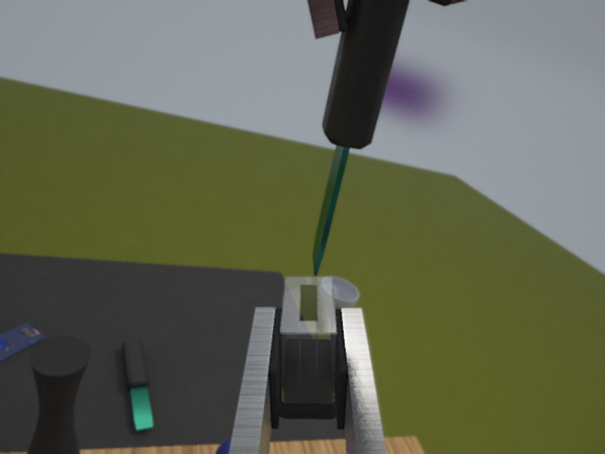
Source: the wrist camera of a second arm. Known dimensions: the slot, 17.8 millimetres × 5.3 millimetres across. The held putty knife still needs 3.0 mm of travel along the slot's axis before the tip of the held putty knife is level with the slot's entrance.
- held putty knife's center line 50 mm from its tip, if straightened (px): (316, 110)
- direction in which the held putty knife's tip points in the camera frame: [-0.19, 0.88, 0.44]
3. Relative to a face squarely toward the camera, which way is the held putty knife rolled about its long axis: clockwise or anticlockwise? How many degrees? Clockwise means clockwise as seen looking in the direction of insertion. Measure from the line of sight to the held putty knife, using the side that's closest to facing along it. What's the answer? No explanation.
anticlockwise, 10°
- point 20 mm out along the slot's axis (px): (308, 242)
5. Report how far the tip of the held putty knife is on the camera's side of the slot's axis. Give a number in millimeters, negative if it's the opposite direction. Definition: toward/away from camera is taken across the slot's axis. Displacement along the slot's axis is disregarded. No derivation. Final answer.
-16
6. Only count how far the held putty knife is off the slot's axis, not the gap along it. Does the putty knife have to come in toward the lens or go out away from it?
in
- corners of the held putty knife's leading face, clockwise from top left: (312, 254), (314, 255), (316, 276), (314, 275)
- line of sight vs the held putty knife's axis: 59°
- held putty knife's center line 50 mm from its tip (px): (350, 114)
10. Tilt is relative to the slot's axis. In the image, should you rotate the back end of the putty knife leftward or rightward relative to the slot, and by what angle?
Leftward, 11°
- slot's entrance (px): (308, 301)
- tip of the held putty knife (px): (314, 265)
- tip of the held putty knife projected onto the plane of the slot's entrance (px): (314, 272)
